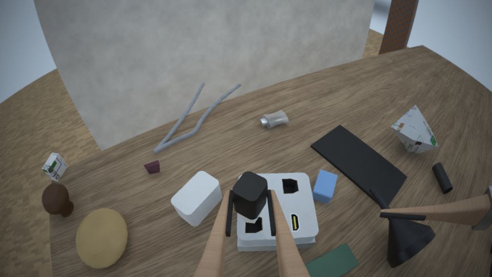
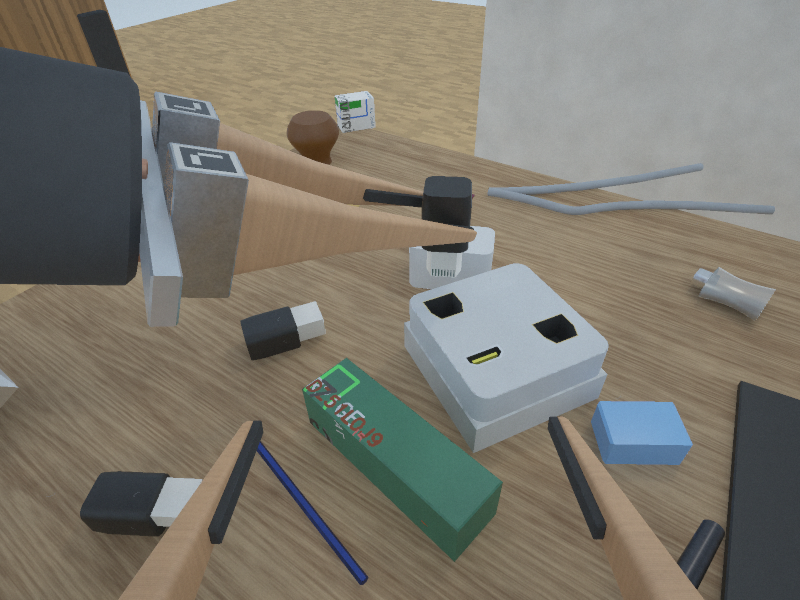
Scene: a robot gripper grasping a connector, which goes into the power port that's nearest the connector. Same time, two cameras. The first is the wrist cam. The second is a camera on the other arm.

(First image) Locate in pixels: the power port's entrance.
(253, 223)

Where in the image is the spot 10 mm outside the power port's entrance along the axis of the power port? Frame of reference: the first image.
(253, 219)

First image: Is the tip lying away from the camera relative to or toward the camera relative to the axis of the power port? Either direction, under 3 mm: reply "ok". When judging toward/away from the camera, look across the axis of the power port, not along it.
ok

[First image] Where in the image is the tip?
(250, 213)

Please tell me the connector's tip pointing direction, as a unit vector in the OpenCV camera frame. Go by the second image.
[0.02, 0.75, 0.66]

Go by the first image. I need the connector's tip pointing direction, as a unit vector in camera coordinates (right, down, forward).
[0.02, 0.70, 0.71]

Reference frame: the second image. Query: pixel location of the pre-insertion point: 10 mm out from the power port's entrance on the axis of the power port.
(446, 289)

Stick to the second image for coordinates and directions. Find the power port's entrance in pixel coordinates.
(445, 306)

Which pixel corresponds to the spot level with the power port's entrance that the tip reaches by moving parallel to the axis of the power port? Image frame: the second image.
(442, 302)

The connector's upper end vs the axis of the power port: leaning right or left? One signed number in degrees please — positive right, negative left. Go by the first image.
0

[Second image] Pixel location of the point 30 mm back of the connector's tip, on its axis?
(446, 206)

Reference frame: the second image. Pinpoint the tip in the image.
(443, 267)

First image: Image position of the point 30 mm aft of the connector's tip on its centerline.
(250, 192)

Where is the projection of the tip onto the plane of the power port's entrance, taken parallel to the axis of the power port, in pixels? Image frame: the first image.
(250, 224)

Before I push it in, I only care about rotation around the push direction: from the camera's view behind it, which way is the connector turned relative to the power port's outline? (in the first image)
Clockwise
